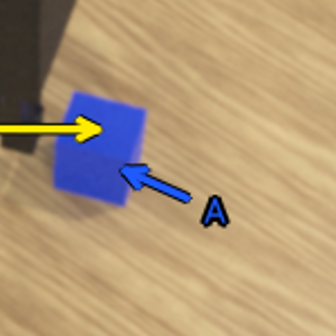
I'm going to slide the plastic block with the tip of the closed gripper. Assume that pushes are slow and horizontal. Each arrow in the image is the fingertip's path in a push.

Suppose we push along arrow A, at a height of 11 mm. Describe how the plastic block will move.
It slides along with almost no turn.
